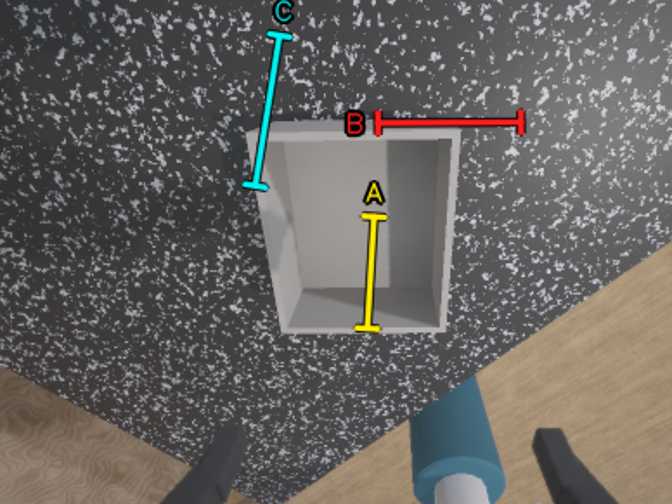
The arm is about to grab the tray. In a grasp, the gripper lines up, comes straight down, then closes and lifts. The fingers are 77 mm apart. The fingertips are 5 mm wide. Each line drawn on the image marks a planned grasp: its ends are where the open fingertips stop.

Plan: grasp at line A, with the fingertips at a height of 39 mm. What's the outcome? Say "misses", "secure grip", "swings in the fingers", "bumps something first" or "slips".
secure grip
